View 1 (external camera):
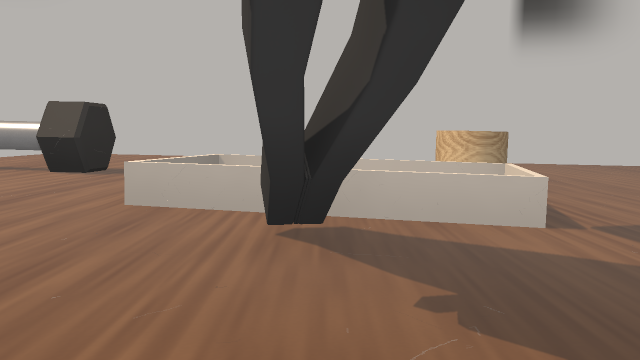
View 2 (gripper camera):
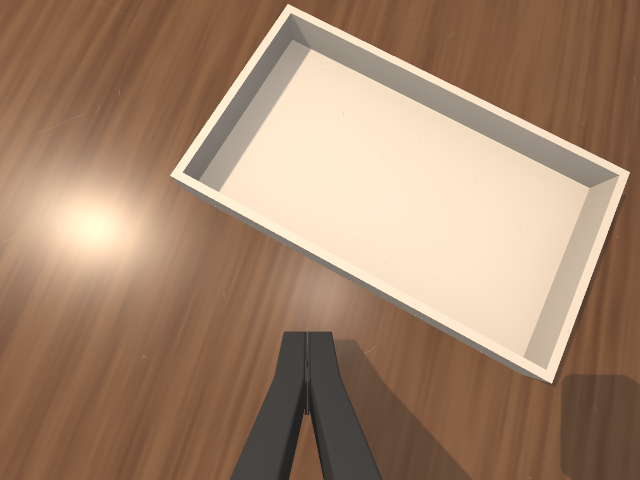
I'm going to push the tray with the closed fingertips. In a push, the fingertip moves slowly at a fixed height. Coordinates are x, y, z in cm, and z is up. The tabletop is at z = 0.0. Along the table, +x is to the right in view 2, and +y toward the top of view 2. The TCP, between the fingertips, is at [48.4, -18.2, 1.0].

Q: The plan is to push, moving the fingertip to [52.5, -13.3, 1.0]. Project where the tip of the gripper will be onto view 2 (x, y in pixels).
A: [394, 241]

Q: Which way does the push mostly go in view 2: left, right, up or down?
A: up

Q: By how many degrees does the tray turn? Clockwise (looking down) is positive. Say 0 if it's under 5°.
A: -12

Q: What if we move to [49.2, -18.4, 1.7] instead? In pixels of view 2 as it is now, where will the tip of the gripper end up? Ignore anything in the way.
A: [326, 356]

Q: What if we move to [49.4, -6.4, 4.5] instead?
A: [332, 60]
